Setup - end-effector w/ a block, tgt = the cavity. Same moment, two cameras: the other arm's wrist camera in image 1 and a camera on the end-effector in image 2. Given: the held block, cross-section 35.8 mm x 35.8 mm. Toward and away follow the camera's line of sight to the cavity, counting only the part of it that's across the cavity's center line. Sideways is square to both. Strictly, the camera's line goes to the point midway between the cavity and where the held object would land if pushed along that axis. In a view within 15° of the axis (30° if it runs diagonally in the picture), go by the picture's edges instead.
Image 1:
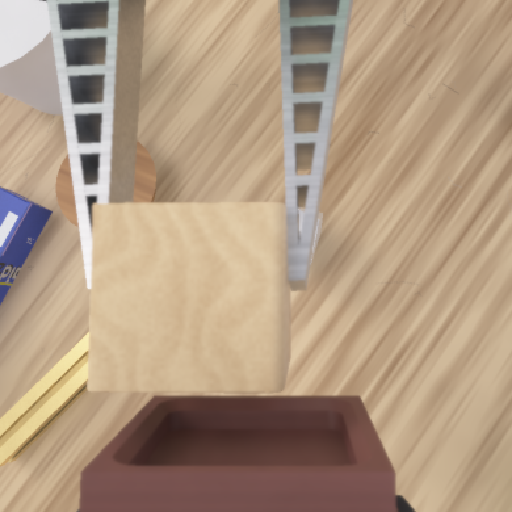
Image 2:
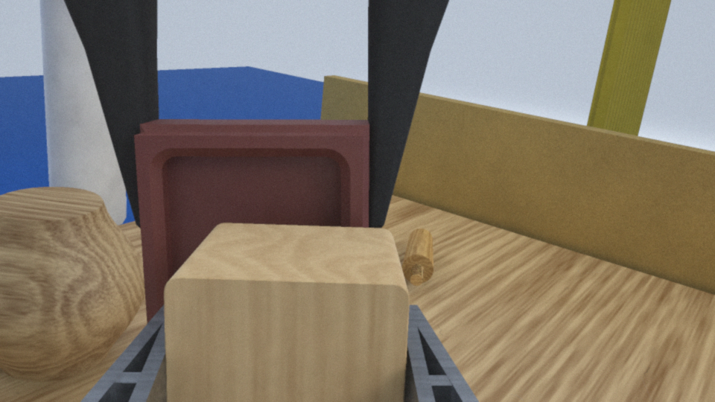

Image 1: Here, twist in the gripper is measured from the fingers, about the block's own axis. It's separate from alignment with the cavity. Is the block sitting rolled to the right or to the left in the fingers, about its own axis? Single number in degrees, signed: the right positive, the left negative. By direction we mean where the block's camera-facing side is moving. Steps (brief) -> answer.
Across its leading end, its midline runs from (116, 371) to (287, 371)
Square in the fingers, that would run from (116, 371) to (287, 371)
So it's rolled about 0°
So: 0
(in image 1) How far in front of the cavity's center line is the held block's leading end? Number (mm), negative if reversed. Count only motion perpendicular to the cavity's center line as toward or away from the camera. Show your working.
Image 1: leading end at (201, 371), cavity at (249, 425)
Image 2: leading end at (301, 311), cavity at (252, 245)
Let g be the gap along the axis, d the offset away from image 1's camera, and s the offset to the right in image 1
s ≈ -9.5 mm
In image 1 it looks 10.6 mm out along the axis: 0.96 g + 0.27 d + 0.01 s = 10.6
In image 2 it looks 6.9 mm out along the axis: 0.31 g + 0.77 d + 0.56 s = 6.9
Solving: g = 7.5 mm, d = 12.8 mm
So: -12.8
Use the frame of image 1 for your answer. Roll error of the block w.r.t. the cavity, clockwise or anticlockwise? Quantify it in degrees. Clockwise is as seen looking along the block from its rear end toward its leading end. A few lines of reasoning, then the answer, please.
Across its leading end, its midline runs from (116, 371) to (287, 371)
Matched to the cavity, that would run from (115, 372) to (288, 371)
So it's rolled about 2° clockwise
So: 2° clockwise
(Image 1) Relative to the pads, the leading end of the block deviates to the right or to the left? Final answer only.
left
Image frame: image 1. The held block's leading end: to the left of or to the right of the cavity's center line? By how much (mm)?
9.5 mm left
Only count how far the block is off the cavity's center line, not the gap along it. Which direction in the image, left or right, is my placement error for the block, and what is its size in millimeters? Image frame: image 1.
Left, 9.5 mm
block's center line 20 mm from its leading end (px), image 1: (202, 274)
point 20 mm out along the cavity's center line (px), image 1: (250, 316)
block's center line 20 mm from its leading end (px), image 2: (293, 354)
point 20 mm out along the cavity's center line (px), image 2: (235, 276)
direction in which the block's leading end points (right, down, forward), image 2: [-0.01, -0.20, 0.98]
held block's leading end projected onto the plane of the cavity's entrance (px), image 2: (304, 297)
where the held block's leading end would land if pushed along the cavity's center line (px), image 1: (201, 409)
